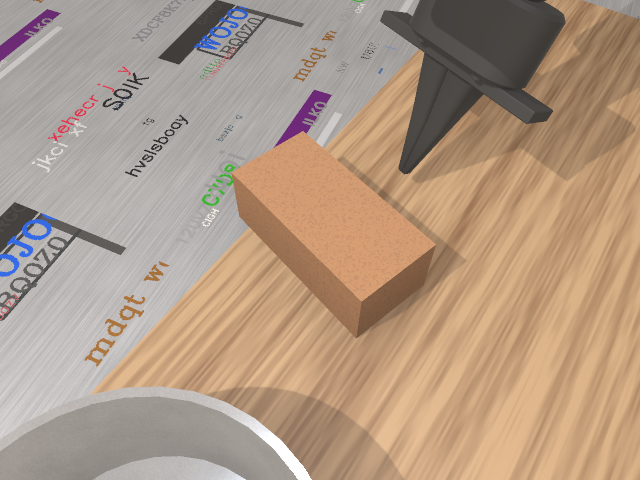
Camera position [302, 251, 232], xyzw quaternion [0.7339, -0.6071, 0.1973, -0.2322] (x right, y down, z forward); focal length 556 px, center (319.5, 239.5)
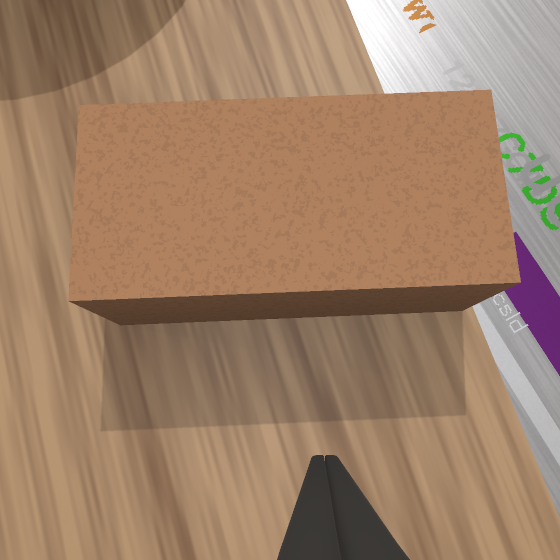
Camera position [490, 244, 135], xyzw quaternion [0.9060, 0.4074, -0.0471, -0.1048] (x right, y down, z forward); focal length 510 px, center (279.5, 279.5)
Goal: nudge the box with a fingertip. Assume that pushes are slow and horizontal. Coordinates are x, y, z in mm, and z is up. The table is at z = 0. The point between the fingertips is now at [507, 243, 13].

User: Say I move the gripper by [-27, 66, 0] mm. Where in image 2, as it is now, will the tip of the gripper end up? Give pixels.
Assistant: [443, 197]

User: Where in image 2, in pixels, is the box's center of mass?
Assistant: [289, 218]

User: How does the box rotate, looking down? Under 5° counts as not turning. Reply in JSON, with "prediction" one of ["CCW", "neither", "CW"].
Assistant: {"prediction": "CCW"}
